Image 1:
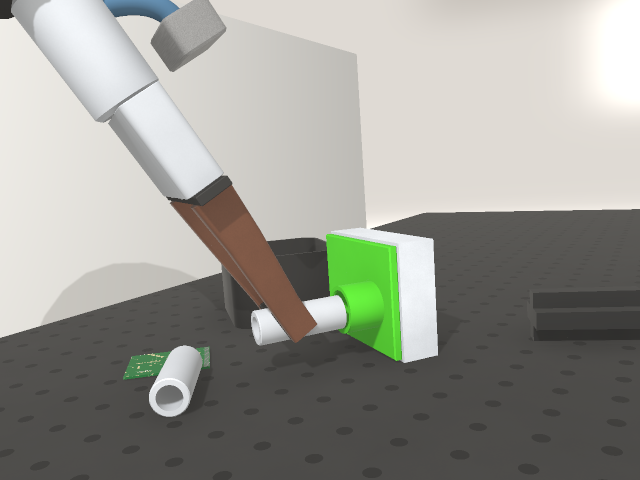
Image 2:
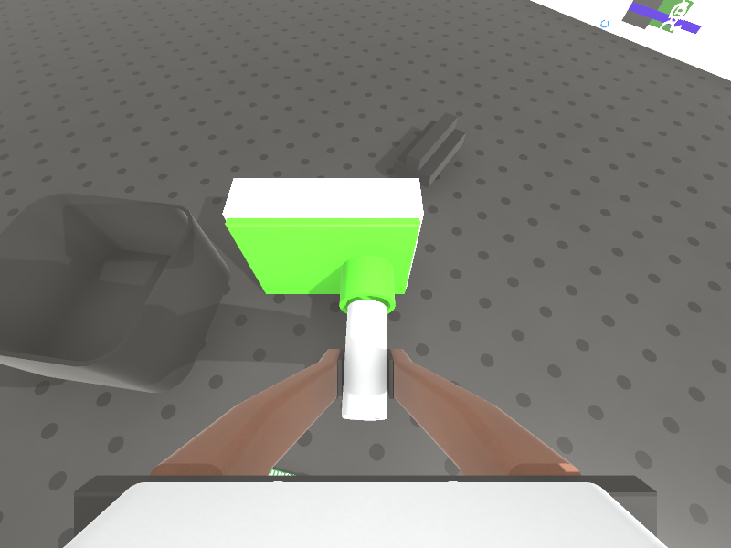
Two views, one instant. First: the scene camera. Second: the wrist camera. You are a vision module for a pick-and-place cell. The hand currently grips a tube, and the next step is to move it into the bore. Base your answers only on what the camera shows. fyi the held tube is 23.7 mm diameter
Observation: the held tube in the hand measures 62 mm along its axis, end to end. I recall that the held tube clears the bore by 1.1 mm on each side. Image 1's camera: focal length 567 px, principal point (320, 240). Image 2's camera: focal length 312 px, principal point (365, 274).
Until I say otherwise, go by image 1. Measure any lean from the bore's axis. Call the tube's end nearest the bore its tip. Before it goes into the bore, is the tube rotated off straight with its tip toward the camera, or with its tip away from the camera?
It's rotated with its tip toward the camera.
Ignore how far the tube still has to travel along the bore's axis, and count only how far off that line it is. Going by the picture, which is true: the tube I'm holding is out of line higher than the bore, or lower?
lower
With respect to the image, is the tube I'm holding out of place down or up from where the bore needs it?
down
